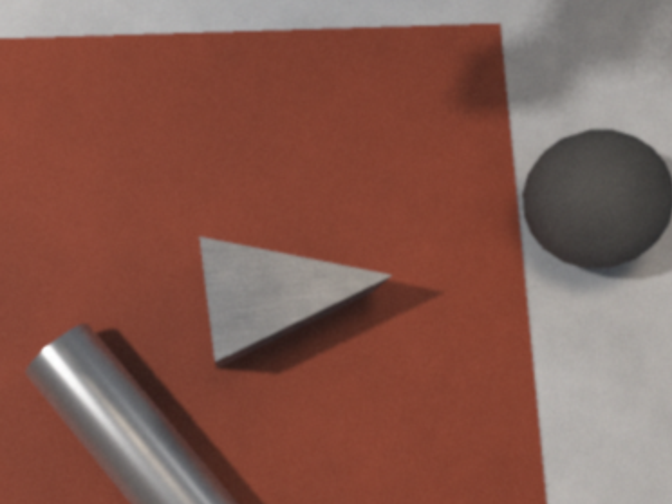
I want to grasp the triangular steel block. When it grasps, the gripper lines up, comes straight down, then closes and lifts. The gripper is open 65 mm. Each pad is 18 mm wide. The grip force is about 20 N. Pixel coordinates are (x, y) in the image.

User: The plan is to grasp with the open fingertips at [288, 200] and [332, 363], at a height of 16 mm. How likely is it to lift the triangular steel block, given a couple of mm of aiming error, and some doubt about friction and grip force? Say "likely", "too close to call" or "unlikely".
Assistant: likely
